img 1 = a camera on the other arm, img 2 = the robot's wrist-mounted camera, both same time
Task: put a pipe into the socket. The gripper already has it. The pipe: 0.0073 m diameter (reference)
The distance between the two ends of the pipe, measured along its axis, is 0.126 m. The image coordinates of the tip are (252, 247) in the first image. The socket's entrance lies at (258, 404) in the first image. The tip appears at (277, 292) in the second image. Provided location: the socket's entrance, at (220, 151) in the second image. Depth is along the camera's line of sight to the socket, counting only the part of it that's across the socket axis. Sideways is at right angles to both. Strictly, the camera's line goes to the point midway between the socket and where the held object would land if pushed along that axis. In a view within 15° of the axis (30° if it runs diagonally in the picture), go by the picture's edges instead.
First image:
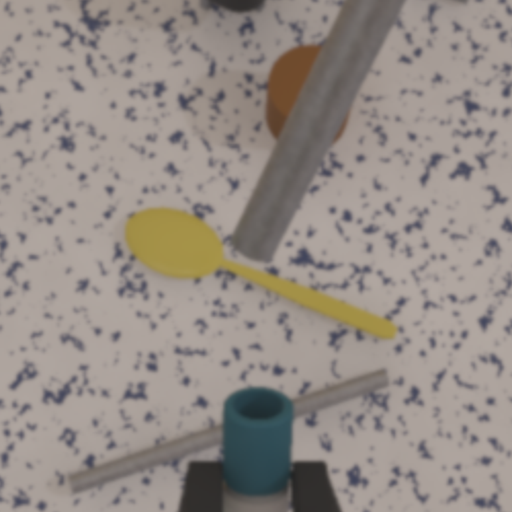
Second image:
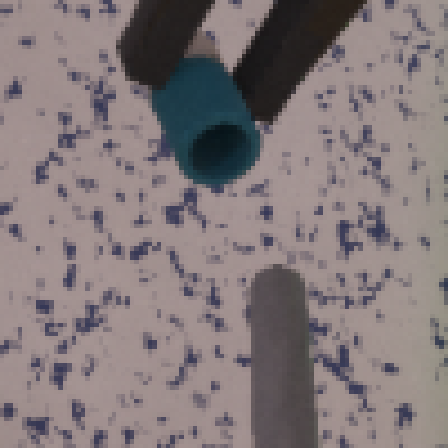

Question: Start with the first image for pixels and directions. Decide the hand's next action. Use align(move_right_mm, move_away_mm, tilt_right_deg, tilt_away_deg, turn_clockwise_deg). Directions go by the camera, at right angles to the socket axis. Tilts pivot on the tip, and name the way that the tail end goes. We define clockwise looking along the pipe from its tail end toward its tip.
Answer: align(1.6, -2.9, -22, 7, 0)
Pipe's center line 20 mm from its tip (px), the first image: (306, 138)
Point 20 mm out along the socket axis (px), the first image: (261, 298)
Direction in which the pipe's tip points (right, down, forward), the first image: [-0.38, 0.73, 0.57]
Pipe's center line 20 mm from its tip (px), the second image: (281, 353)
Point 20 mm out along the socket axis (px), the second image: (262, 237)
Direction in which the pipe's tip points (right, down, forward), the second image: [-0.02, -0.42, 0.91]
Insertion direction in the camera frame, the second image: [-0.28, -0.64, 0.71]
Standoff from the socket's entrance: 27.3 mm
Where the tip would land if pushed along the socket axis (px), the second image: (219, 172)
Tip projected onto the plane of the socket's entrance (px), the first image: (248, 394)
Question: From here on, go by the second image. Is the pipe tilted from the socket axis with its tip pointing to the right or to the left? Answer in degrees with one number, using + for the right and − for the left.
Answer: 8
